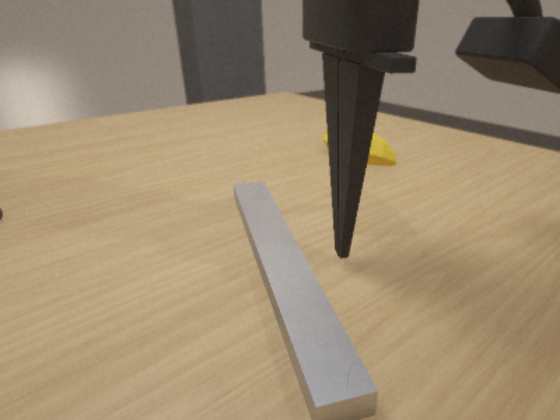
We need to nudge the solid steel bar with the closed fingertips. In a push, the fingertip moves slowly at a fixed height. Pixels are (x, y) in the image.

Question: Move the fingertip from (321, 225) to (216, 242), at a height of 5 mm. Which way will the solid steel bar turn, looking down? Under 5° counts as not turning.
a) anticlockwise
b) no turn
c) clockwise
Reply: a
